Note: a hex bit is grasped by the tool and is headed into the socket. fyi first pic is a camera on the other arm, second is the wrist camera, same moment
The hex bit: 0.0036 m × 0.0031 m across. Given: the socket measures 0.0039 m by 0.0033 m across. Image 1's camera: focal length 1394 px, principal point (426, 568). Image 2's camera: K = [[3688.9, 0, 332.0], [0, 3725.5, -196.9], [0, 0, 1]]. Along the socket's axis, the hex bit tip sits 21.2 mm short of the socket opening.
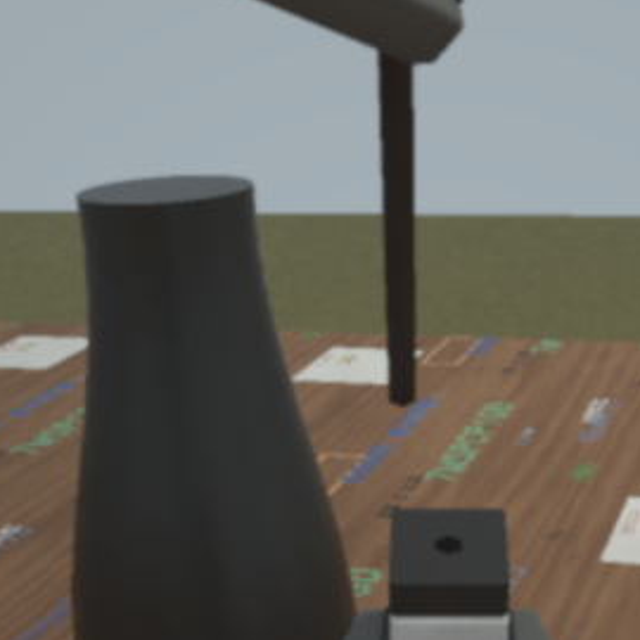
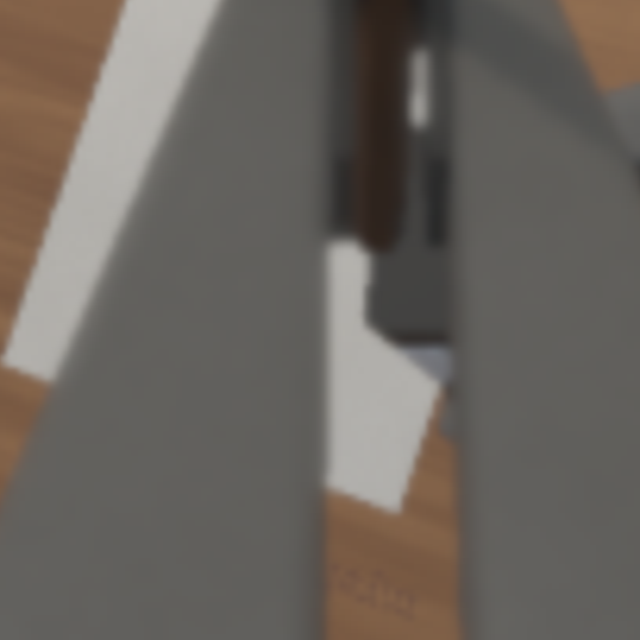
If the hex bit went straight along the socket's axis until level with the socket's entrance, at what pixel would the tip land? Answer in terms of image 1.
(404, 543)
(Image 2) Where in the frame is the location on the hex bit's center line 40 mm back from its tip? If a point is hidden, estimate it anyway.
(385, 57)
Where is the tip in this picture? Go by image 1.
(402, 397)
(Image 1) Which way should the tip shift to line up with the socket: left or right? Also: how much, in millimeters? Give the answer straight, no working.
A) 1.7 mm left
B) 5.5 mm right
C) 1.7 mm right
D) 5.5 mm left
B
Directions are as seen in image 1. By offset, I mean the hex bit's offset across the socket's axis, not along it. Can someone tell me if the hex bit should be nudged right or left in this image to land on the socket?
It should be nudged right.
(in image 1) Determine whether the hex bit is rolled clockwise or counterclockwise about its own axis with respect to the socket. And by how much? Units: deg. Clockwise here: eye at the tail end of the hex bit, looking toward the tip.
Unclear from this view: probably between 21° clockwise and 9° counterclockwise. A closer look or another angle would help.
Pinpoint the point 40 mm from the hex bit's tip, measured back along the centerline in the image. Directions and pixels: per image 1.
(396, 106)
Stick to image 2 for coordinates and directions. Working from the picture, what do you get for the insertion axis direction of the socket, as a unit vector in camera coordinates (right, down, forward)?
[0.29, 0.35, 0.89]
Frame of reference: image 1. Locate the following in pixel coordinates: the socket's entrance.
(448, 544)
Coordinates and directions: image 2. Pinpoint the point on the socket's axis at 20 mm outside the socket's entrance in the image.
(395, 151)
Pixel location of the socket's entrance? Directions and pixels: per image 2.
(476, 229)
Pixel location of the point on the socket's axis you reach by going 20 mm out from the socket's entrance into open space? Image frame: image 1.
(450, 408)
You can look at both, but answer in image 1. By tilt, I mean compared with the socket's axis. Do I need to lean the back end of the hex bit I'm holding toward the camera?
No.
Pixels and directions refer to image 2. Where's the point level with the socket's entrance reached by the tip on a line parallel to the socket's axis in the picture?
(464, 309)
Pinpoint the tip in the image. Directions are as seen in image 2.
(376, 231)
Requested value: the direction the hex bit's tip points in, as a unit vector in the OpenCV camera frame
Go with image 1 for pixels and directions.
[0.00, 0.55, 0.83]
